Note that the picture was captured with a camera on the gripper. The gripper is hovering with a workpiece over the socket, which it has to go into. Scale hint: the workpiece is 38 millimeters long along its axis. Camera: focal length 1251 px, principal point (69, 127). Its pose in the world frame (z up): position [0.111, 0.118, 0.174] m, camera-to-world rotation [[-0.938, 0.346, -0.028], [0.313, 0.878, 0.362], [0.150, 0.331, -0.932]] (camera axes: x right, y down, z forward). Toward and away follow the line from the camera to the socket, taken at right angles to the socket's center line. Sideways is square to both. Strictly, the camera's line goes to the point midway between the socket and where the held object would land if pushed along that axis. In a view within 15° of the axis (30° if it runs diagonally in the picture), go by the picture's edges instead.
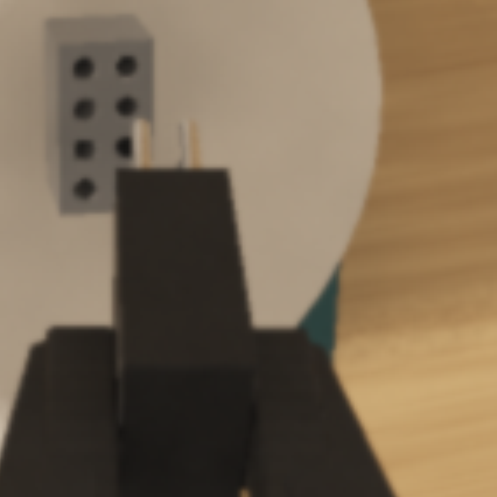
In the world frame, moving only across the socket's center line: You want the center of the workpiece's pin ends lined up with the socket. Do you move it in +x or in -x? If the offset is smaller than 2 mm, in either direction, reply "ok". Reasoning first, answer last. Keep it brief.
Move right ≈ -2.5 mm, along [-0.99, -0.17, 0.00]
Move away from the camera ≈ -3.7 mm, along [-0.17, 0.99, 0.00]
x: -2.5 × -0.99 + -3.7 × -0.17 = 3.1 mm
So: +x
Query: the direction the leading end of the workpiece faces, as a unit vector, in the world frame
[-0.23, -0.21, -0.95]
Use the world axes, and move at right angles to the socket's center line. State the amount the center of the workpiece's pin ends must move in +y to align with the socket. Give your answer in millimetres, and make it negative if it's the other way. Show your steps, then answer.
Move right ≈ -2.5 mm, along [-0.99, -0.17, 0.00]
Move away from the camera ≈ -3.7 mm, along [-0.17, 0.99, 0.00]
y: -2.5 × -0.17 + -3.7 × 0.99 = -3.2 mm
So: -3.2
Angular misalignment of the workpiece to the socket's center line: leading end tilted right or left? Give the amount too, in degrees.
right, 15°
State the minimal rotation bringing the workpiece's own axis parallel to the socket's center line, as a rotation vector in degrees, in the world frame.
[12, -14, 0]
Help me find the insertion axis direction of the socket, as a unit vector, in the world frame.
[0.00, 0.00, -1.00]
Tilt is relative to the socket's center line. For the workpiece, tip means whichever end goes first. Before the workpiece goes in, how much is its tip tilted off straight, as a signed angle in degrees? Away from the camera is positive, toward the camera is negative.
-10°
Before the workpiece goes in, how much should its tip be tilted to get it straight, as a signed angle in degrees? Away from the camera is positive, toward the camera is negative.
+10°
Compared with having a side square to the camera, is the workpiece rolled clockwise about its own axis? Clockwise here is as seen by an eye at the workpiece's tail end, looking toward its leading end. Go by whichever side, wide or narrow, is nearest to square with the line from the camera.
yes
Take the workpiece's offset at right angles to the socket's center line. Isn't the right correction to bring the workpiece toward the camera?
Yes
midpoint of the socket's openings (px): (106, 129)
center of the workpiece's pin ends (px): (162, 183)
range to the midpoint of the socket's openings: 14.9 cm
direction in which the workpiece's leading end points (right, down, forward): [0.01, -0.58, 0.82]
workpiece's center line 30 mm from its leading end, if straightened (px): (236, 309)
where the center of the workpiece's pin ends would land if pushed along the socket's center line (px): (138, 143)
